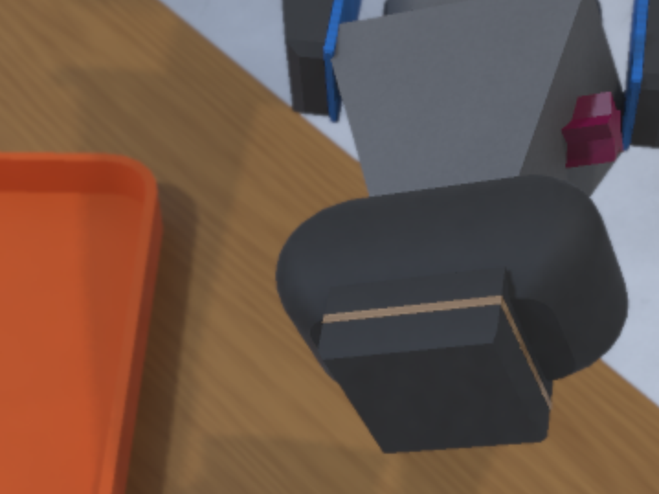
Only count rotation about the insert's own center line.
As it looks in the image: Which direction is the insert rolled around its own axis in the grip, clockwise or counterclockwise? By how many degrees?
counterclockwise, 19 deg
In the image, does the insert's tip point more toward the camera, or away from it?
toward
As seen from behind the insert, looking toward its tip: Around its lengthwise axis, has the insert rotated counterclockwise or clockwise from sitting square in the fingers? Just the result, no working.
clockwise
